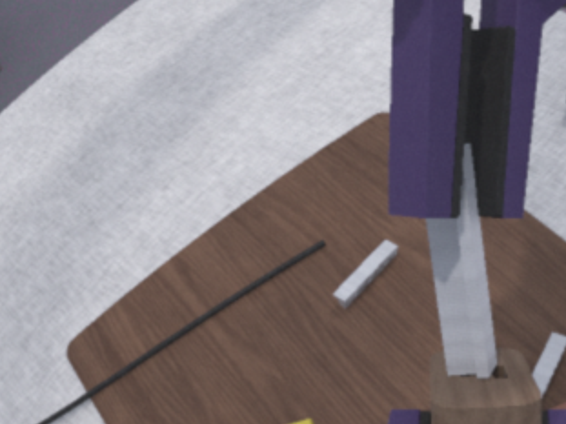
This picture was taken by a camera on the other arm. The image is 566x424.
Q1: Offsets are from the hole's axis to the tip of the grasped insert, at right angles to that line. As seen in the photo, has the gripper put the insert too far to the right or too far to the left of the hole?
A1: It has put it too far to the left.

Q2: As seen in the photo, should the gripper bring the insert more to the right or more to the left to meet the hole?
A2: It should bring it more to the right.

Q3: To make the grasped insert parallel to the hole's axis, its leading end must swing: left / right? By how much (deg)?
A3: left, 5°

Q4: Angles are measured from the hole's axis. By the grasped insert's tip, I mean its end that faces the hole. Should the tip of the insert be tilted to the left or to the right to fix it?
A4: The tip should be tilted to the left.

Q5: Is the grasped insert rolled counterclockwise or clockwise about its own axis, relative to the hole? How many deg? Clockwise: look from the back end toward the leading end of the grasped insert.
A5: clockwise, 15°
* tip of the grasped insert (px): [471, 370]
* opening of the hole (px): [483, 372]
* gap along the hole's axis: 0.6 mm
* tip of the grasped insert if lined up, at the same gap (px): [483, 369]
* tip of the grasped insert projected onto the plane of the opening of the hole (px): [471, 373]
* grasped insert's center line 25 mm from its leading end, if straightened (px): [467, 246]
